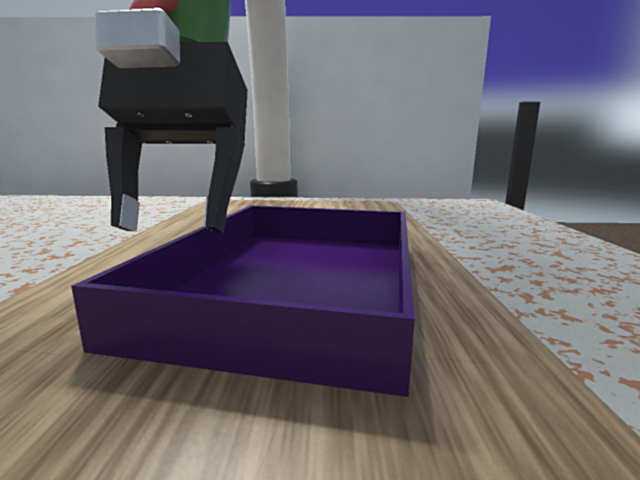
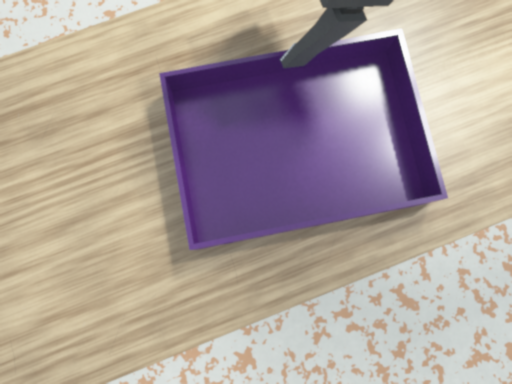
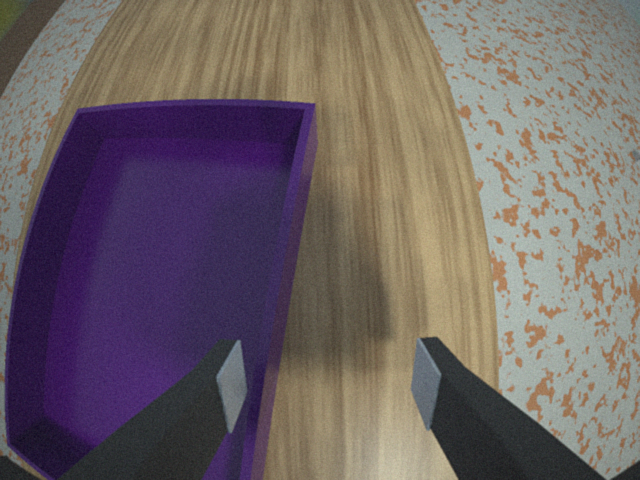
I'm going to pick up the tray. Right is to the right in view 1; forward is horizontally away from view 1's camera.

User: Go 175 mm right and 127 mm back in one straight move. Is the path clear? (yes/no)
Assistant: no
